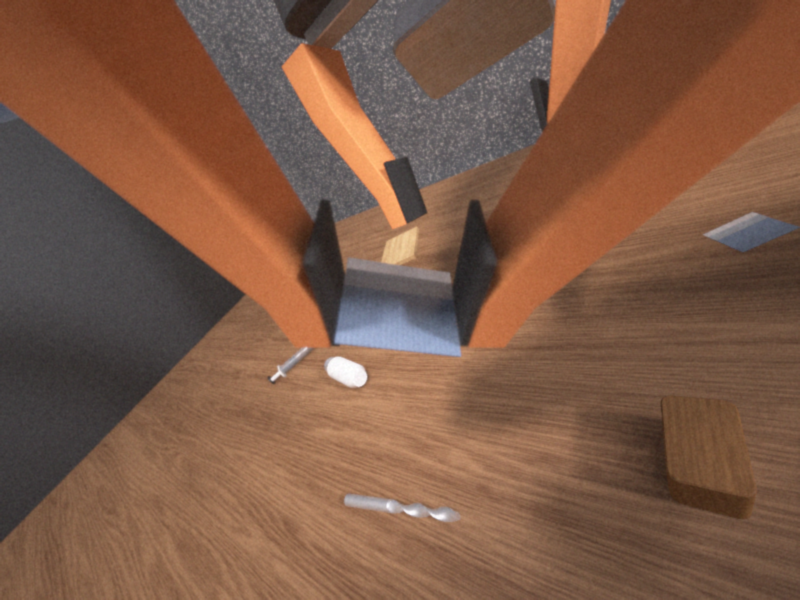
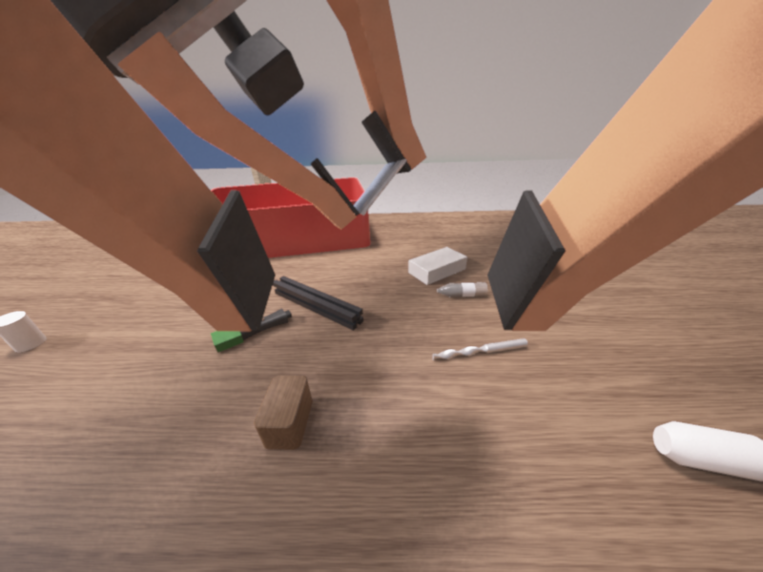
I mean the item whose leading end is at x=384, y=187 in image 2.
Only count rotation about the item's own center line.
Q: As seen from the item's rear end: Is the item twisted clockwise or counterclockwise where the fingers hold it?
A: clockwise
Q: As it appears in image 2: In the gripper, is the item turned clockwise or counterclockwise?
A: counterclockwise
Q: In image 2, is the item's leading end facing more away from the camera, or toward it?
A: toward
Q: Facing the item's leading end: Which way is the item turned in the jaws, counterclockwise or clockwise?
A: counterclockwise
